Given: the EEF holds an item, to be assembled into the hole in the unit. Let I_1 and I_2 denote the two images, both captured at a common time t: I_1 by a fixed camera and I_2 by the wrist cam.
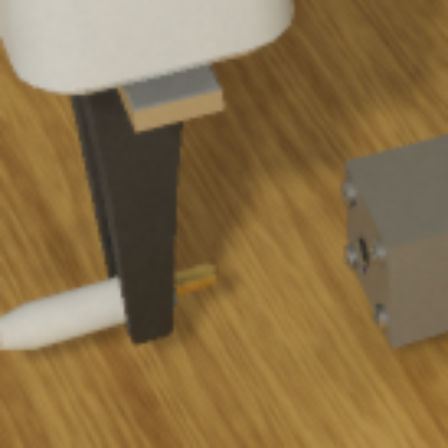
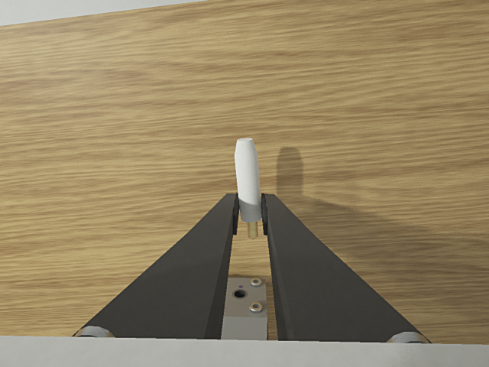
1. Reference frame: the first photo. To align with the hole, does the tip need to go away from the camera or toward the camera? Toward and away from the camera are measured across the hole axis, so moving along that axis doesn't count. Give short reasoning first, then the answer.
The first photo: tip at (214, 272), hole at (364, 250)
The second photo: tip at (253, 237), hole at (239, 294)
Let g be the gap along the axis, d the offset away from the first photo's camera, and s the offset downward in the first photo
s ≈ -4.6 mm
In the first photo it looks 34.2 mm out along the axis: 0.98 g + 0.21 d = 34.2
In the second photo it looks 6.7 mm across the axis (right is positive): 0.77 d - 0.64 s = 6.7
Solving: g = 33.9 mm, d = 4.9 mm
Answer: toward
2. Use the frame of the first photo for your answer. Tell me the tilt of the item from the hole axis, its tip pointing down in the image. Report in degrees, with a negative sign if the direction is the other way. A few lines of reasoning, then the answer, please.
Tip at (214, 272)
30 mm back along its center line: (86, 309)
If it were straight, that would be at (83, 308)
The difference has a component of 1.6 px down in the image
At about 4.37 px/mm, that's 1.6 / 4.37 = 0.4 mm
Its rear end leans asin(0.4 / 30) = 1° that way, so its tip points up in the image
Answer: -1
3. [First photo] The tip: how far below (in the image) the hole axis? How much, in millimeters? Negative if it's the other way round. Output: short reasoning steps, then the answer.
Tip at (214, 272), hole at (364, 250)
Gap along the axis ≈ 33.9 mm
Pushed straight in, it lands at (355, 233)
Its miss has a component of 19.2 px up in the image
Scale that way ≈ 4.17 px/mm
Offset = 19.2 / 4.17 = 4.6 mm
Answer: -4.6
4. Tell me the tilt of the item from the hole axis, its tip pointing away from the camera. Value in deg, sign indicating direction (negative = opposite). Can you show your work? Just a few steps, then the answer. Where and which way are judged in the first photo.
If it were straight, the item would be seen about 81° from end-on
It's seen about 75° from end-on
Its rear end leans 81 - 75 = 6° toward the camera, so its tip points away from the camera
Answer: 6
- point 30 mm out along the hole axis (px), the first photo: (239, 286)
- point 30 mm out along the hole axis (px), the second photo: (239, 243)
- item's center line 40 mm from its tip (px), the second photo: (246, 160)
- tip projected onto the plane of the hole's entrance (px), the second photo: (252, 294)
